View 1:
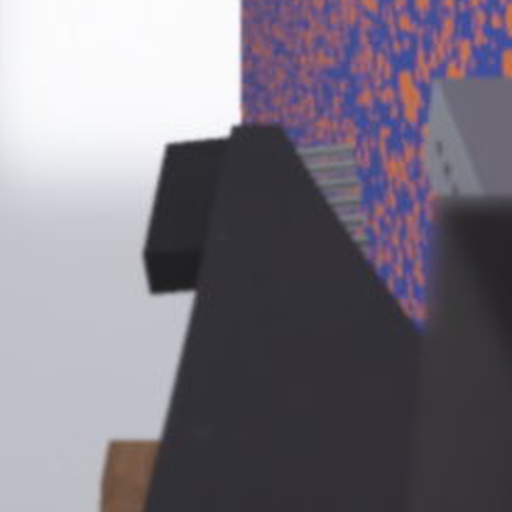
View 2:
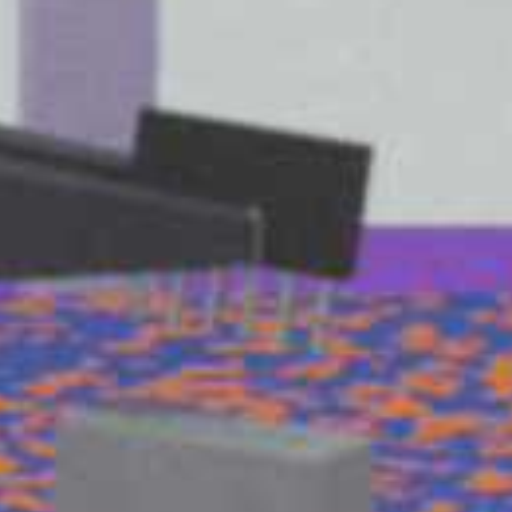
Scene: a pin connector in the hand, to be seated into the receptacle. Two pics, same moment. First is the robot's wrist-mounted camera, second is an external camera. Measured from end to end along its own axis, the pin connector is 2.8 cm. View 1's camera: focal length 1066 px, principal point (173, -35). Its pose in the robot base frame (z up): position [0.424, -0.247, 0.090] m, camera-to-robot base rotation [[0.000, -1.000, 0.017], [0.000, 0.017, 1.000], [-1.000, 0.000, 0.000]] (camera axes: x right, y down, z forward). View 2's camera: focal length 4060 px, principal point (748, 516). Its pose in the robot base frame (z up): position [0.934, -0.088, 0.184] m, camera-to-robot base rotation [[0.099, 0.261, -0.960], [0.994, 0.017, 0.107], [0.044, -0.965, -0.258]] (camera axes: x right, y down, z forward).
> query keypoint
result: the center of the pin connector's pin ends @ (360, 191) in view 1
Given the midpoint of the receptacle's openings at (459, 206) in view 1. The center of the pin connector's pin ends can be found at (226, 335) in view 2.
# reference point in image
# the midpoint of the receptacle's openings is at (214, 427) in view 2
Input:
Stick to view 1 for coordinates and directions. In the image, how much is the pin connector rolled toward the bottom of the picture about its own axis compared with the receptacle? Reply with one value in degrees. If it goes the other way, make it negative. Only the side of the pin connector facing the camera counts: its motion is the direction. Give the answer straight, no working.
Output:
-10
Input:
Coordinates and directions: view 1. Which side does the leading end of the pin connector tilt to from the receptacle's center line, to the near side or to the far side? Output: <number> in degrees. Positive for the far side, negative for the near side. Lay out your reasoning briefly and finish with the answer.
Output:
If it were straight, the pin connector would be seen about 80° from end-on
It's seen about 89° from end-on
Its tail end leans 89 - 80 = 9° to the far side, so its leading end points to the near side
Final answer: -9
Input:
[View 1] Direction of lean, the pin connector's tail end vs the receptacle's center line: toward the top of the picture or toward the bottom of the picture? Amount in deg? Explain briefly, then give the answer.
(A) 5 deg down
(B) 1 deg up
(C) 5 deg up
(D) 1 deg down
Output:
Leading end at (360, 191)
20 mm back along its center line: (216, 205)
If it were straight, that would be at (215, 191)
The difference has a component of 14.3 px toward the bottom of the picture
At about 7.36 px/mm, that's 14.3 / 7.36 = 1.9 mm
Its tail end leans asin(1.9 / 20) = 5° that way, so its leading end points toward the top of the picture
Final answer: A
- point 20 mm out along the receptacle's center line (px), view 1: (312, 206)
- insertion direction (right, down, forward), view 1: [1.00, 0.00, 0.00]
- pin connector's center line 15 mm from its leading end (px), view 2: (242, 225)
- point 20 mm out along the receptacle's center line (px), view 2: (216, 283)
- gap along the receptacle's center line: 13.3 mm
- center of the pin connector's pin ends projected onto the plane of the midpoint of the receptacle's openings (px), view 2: (225, 430)
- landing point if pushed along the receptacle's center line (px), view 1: (456, 191)
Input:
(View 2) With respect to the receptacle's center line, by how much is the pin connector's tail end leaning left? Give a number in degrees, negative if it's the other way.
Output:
-8
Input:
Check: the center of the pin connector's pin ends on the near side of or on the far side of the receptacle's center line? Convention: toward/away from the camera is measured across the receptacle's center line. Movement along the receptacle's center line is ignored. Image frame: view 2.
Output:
near side
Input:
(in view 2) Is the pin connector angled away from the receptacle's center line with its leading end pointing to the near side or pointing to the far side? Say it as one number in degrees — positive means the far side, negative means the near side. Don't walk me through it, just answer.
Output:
-7
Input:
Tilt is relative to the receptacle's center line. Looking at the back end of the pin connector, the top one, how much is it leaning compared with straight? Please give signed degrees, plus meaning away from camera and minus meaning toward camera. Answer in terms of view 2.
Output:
+7°
